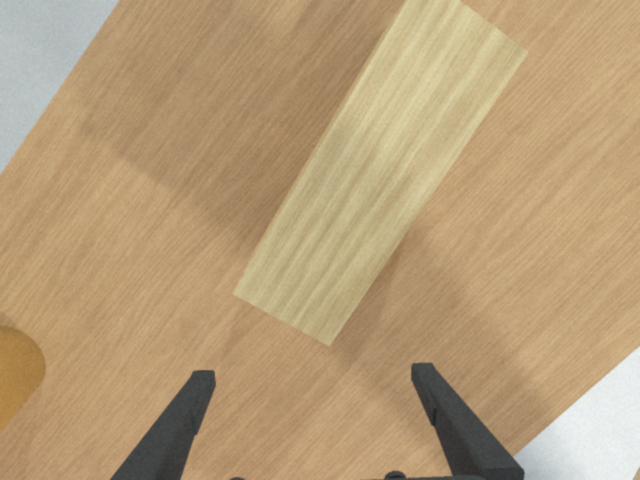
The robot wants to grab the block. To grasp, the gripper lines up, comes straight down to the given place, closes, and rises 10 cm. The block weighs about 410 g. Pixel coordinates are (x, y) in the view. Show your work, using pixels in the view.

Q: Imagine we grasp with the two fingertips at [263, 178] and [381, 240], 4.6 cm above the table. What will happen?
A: Way in: clear.
The fingers overlap it by 3.5 cm from their tips.
Width at the pads: 5.4 cm
Once gripped, the pads press on it about 5° from head-on.
Weight: about 410 g
Center of mass: [359, 173], 2.6 cm horizontally from the middle of where it's gripped
The pads can hold that.
Answer: It's held firmly, and lifts cleanly.
